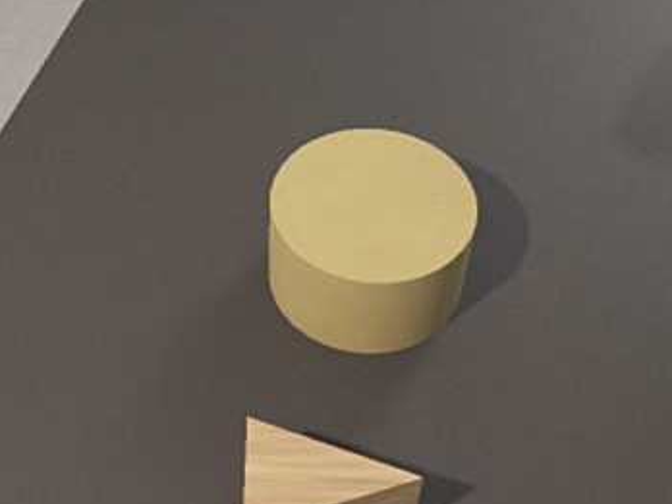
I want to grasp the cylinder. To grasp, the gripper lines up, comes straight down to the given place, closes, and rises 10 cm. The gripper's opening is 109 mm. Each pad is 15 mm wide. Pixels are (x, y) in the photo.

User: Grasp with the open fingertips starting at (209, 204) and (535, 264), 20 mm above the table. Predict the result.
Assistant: It's held firmly, and lifts cleanly.
